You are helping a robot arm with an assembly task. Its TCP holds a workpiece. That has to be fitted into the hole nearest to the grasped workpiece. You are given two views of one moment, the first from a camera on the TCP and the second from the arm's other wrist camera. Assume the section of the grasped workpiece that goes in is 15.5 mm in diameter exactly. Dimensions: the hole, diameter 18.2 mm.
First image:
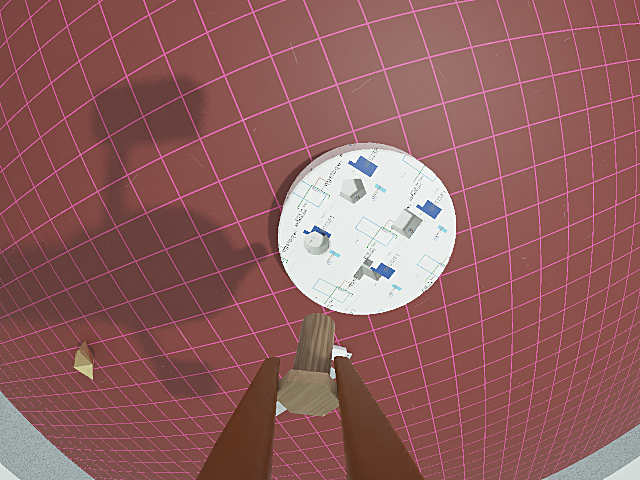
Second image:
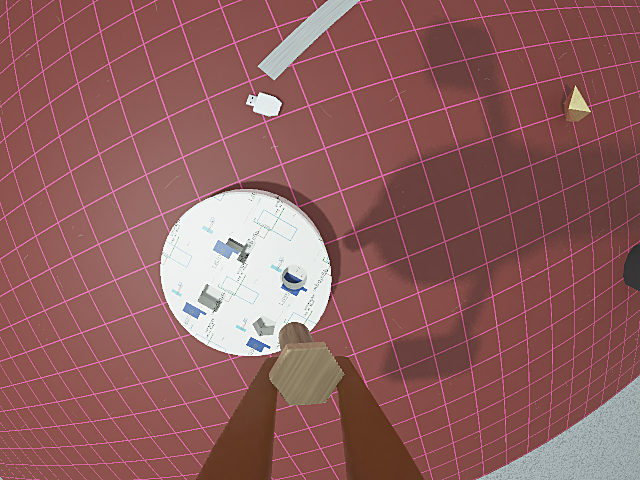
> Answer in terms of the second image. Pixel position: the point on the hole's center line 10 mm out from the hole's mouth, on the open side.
[294, 282]
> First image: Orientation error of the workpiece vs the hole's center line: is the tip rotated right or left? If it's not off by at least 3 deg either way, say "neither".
Right
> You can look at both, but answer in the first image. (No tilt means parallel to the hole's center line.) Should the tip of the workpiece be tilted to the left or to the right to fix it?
The tip should be tilted to the left.
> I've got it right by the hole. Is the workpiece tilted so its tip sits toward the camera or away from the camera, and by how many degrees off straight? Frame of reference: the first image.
Tip toward the camera, 7°
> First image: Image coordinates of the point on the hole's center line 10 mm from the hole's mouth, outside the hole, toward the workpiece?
[316, 250]
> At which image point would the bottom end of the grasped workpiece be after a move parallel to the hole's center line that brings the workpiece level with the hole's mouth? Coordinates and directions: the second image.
[294, 278]
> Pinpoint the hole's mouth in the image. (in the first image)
[316, 244]
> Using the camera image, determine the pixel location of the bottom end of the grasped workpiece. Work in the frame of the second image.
[293, 335]
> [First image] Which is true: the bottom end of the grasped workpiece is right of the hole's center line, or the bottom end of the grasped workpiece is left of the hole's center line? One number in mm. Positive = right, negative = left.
0
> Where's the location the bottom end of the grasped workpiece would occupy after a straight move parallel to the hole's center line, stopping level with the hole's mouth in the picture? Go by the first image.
[316, 244]
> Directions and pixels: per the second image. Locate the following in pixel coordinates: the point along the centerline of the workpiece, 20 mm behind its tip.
[299, 352]
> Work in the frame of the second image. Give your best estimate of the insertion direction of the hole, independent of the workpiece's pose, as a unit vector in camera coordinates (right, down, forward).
[-0.04, -0.22, 0.98]
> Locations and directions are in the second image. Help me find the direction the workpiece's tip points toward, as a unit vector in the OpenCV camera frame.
[-0.16, -0.09, 0.98]
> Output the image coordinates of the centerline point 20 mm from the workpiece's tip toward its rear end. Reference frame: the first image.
[314, 354]
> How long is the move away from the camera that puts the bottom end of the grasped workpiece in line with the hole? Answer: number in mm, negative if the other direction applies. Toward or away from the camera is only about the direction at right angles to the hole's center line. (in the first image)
0
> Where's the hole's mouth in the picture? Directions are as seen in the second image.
[294, 278]
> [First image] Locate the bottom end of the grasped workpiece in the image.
[319, 321]
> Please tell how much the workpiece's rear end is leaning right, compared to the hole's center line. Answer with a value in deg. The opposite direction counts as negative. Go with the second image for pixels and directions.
7
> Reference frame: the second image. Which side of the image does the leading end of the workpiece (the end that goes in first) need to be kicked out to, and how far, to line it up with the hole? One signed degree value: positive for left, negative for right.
-7°
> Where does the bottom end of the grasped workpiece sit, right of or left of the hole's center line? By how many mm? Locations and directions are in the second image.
0 mm
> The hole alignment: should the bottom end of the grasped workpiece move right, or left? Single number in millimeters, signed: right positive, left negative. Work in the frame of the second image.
0
